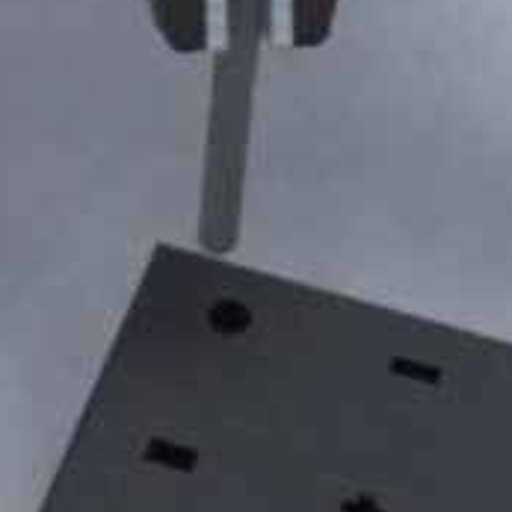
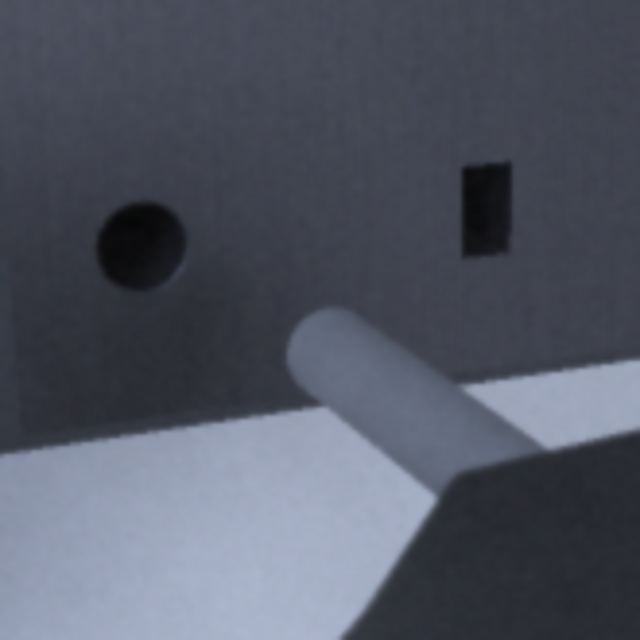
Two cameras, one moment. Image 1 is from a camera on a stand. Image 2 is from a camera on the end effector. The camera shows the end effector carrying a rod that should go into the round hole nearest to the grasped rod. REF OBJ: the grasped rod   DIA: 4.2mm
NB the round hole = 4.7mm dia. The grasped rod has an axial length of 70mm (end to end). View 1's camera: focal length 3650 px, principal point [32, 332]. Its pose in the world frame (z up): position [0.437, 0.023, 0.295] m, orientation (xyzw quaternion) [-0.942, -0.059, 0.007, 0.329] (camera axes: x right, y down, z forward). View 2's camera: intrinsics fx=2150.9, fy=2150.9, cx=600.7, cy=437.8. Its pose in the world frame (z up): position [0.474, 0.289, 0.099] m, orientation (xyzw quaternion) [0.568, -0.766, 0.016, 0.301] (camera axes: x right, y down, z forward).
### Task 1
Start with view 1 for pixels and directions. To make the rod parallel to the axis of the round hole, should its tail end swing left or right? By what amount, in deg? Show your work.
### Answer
Tip at [217, 239]
30 mm back along its center line: [238, 38]
If it were straight, that would be at [238, 38]
The difference has a component of 0.0 px left
At about 10.54 px/mm, that's 0.0 / 10.54 = 0.0 mm
Its tail end leans asin(0.0 / 30) = 0° that way
=> 0°
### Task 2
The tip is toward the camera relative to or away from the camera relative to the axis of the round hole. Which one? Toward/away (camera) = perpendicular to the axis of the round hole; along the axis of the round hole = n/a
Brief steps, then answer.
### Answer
View 1: tip at [217, 239], round hole at [229, 316]
View 2: tip at [330, 351], round hole at [143, 247]
Let g be the gap along the axis, d the offset away from view 1's camera, and s the offset to the right in view 1
s ≈ -2.0 mm
In view 1 it looks 7.7 mm out along the axis: 0.63 g + 0.78 d = 7.7
In view 2 it looks 9.5 mm out along the axis: 0.38 g - 0.5 d - 0.77 s = 9.5
Solving: g = 16.5 mm, d = -3.4 mm
=> Toward
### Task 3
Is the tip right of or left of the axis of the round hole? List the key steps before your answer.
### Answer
Tip at [217, 239], round hole at [229, 316]
Gap along the axis ≈ 16.3 mm
Pushed straight in, it lands at [207, 338]
Its miss has a component of 19.2 px left
Scale that way ≈ 9.52 px/mm
Offset = 19.2 / 9.52 = 2.0 mm
=> Left
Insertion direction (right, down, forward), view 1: [-0.02, 0.62, 0.78]
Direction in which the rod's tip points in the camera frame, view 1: [-0.02, 0.62, 0.78]
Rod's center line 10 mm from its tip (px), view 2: [419, 419]
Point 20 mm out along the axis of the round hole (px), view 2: [282, 360]
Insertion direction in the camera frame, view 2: [-0.48, -0.32, 0.82]
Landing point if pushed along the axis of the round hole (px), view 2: [212, 262]
